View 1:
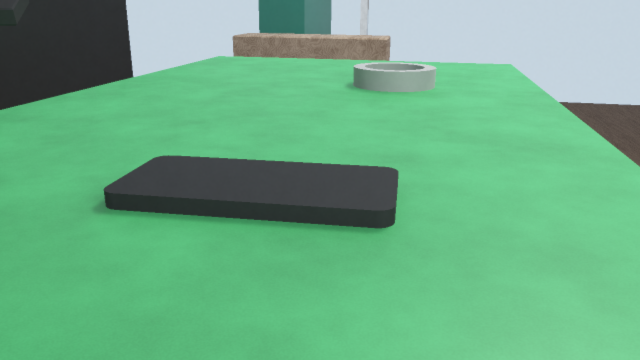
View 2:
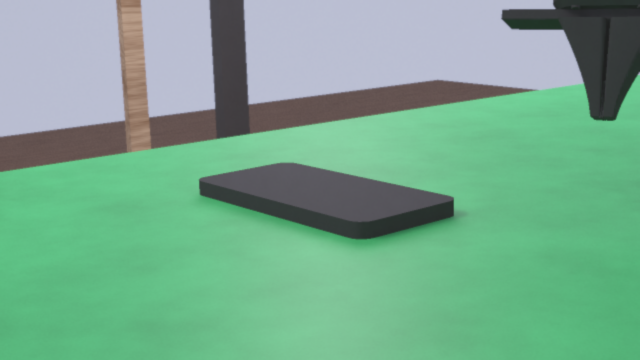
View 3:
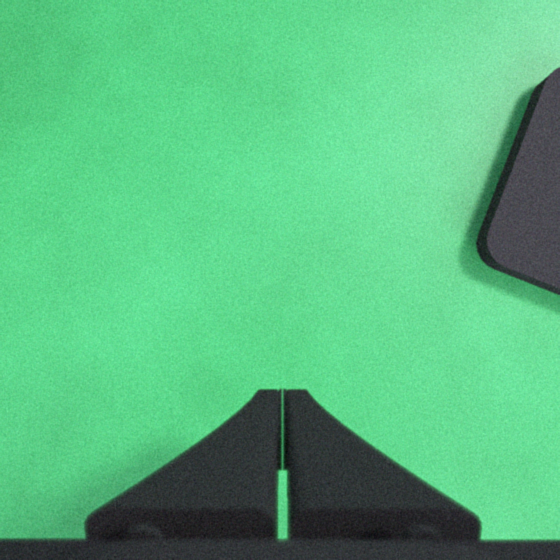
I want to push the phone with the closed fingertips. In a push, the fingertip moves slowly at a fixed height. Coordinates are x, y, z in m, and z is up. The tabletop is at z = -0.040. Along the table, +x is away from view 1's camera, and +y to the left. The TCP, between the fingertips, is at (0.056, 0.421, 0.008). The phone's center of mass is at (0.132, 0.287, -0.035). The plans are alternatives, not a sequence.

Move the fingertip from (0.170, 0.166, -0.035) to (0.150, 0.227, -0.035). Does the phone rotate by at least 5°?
No.

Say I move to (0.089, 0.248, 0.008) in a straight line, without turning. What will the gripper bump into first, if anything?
Nothing

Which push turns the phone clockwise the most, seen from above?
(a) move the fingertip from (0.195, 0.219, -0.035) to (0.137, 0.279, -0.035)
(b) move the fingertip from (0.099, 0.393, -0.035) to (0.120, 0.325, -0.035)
(a)
